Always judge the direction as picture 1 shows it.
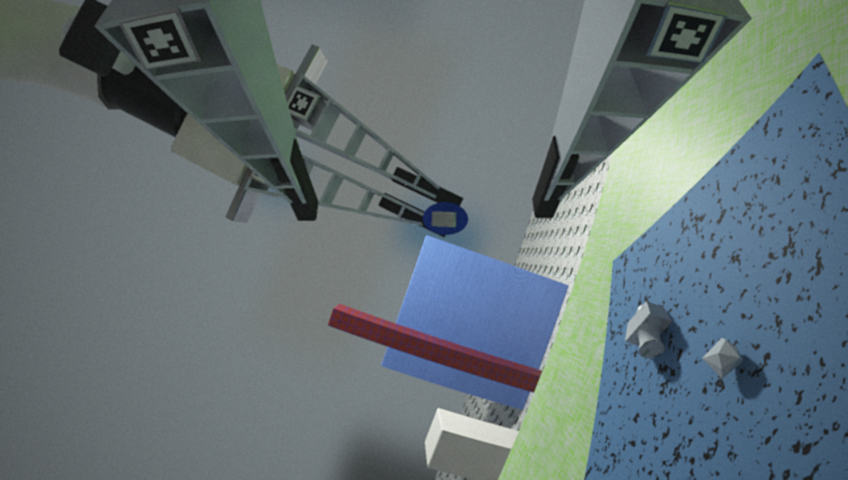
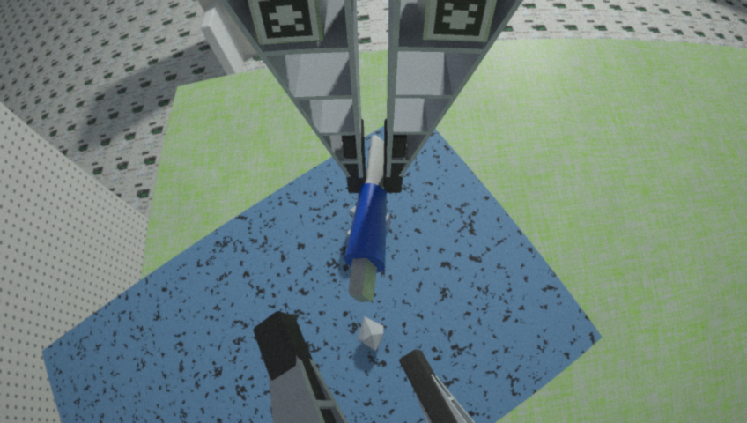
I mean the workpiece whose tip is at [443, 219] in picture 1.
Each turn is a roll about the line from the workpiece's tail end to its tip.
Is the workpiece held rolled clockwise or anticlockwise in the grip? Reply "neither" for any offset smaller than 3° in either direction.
anticlockwise

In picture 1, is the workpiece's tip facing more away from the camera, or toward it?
toward
